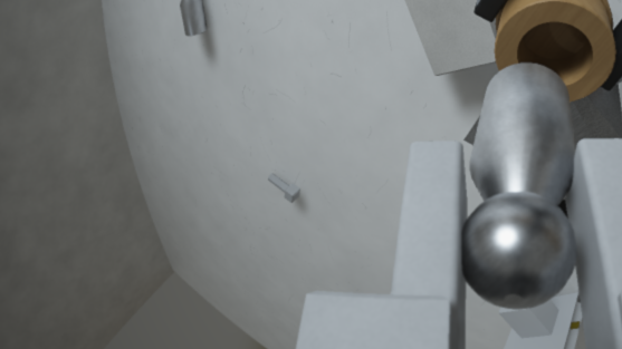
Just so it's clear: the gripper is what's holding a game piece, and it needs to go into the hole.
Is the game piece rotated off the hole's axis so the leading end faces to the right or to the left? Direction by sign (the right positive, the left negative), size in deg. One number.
-1
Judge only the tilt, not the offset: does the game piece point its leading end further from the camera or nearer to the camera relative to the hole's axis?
Further
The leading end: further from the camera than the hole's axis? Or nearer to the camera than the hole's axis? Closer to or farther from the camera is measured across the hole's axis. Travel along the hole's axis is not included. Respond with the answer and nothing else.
Further
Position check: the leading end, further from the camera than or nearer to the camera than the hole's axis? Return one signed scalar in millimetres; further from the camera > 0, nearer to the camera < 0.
+1.8
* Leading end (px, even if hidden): (527, 100)
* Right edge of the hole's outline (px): (592, 58)
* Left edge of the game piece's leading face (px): (487, 99)
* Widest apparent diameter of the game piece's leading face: 80 px
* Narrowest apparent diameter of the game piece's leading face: 69 px
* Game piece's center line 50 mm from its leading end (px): (515, 267)
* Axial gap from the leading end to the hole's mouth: 18.8 mm
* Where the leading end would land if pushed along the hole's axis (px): (530, 60)
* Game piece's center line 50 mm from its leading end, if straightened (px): (507, 290)
